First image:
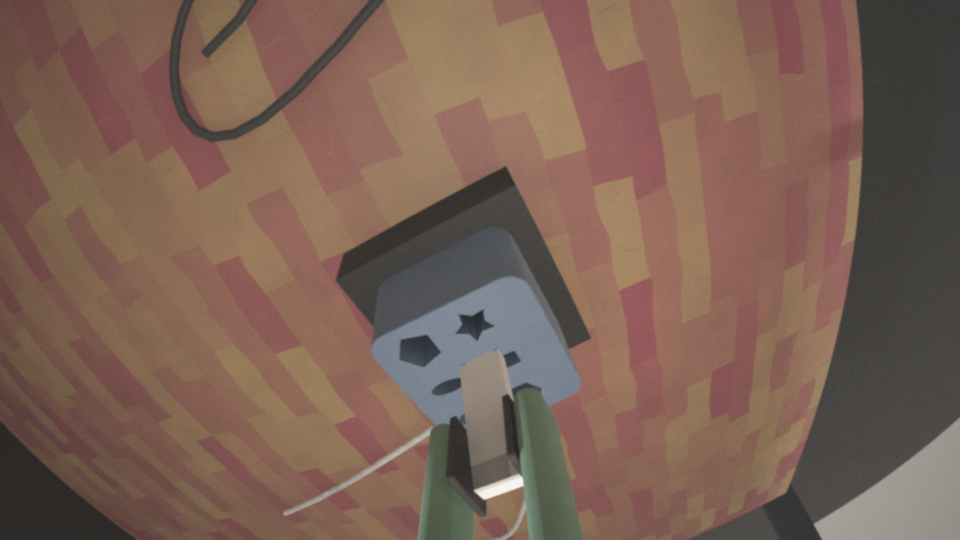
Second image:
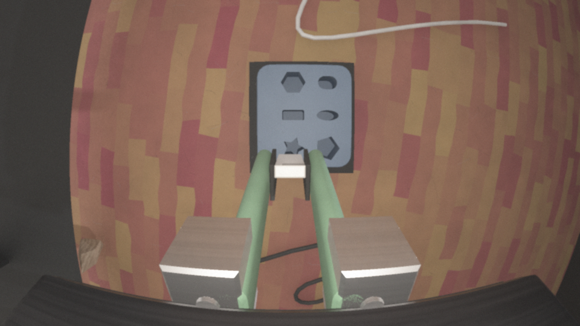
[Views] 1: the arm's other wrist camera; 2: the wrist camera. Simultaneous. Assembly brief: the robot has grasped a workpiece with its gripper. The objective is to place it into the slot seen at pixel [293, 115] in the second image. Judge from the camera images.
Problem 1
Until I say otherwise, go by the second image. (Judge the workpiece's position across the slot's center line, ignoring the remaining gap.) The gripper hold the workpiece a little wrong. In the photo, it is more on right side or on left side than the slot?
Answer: Left side
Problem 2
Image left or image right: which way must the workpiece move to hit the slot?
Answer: Image right
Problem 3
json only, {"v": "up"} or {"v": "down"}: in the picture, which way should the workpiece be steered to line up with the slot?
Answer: {"v": "up"}
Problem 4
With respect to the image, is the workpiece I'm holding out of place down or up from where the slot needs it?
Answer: down
